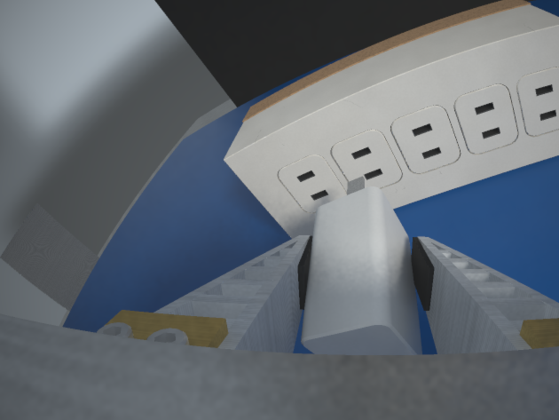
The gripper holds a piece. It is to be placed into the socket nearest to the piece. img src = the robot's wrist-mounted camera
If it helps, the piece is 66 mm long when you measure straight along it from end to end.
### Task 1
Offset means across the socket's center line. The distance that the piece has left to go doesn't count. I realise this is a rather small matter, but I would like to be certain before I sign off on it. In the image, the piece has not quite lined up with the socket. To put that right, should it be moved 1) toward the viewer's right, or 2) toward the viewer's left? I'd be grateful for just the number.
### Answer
1

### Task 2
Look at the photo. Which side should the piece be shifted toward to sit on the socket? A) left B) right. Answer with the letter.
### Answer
B

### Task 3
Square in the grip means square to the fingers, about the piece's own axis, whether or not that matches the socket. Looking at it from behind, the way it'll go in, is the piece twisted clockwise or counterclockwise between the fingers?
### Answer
counterclockwise

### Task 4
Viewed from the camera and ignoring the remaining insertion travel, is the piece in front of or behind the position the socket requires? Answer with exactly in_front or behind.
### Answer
in_front
